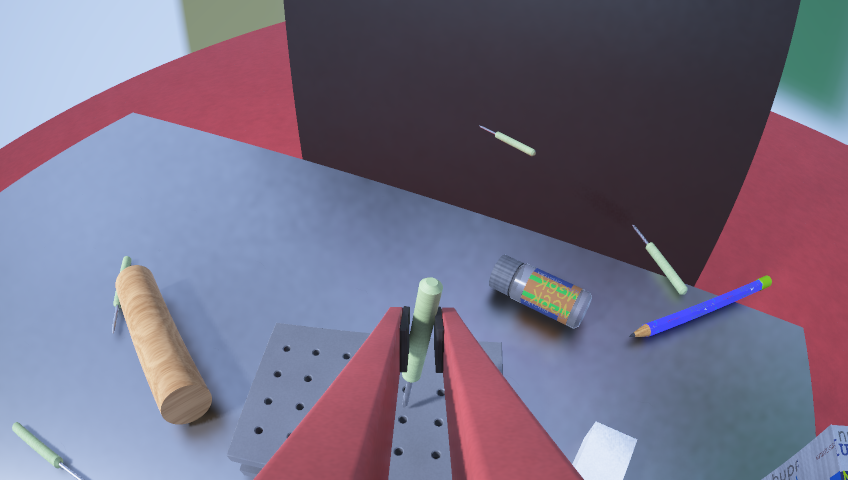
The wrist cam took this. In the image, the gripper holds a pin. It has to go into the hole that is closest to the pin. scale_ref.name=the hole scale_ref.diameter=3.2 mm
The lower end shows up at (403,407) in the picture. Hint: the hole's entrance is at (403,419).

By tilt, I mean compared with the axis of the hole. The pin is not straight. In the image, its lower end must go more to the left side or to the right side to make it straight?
right
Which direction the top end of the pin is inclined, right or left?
It is inclined to the right.
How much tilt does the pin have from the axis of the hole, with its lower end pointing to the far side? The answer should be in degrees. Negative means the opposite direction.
0.8
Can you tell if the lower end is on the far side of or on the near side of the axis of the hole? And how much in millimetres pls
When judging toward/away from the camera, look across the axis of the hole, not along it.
4 mm to the far side
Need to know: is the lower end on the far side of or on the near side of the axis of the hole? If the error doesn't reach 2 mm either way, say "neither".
Far side
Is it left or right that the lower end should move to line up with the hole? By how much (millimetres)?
1 mm left
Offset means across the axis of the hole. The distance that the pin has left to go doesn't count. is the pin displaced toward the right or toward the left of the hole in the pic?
toward the right
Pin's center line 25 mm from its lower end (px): (411,374)
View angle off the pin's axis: 28.9 degrees
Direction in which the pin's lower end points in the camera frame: [-0.14, 0.77, 0.63]
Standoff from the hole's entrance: 2 mm
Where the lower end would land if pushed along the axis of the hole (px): (404,409)
